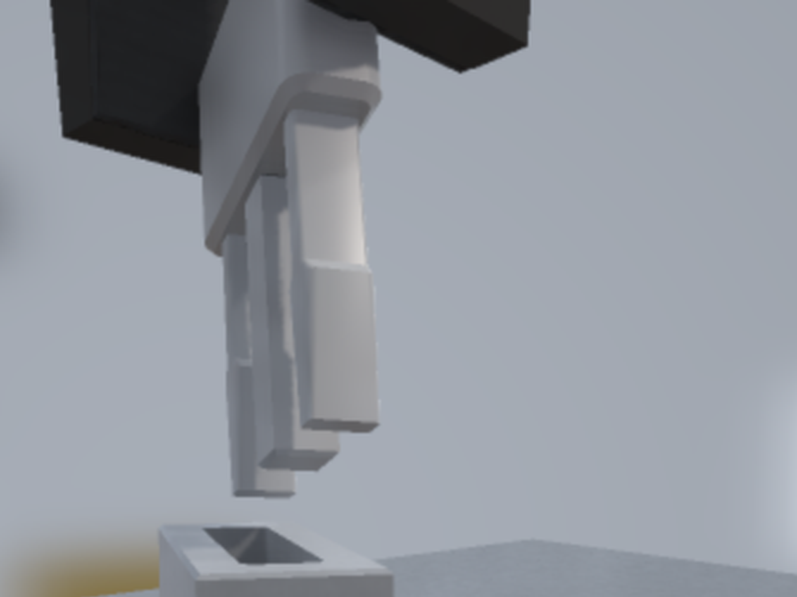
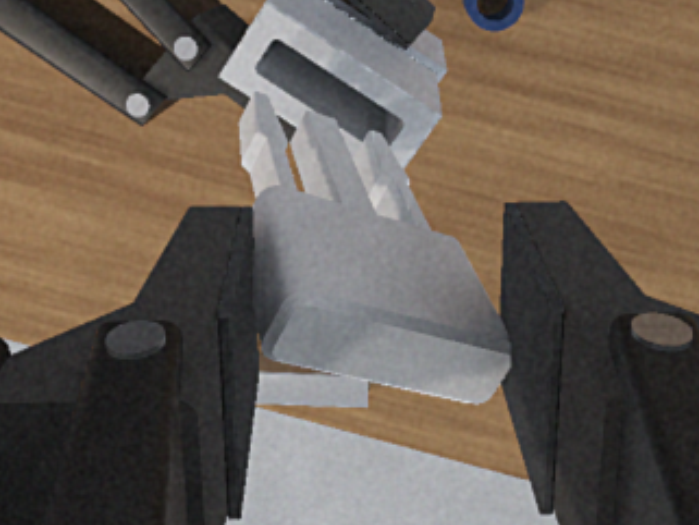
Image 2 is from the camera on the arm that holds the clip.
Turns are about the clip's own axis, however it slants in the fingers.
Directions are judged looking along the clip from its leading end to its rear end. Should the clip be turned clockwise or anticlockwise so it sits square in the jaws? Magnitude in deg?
Clockwise, 27°
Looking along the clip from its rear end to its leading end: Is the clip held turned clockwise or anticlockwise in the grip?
Clockwise
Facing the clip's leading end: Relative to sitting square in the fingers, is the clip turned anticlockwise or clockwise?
Anticlockwise
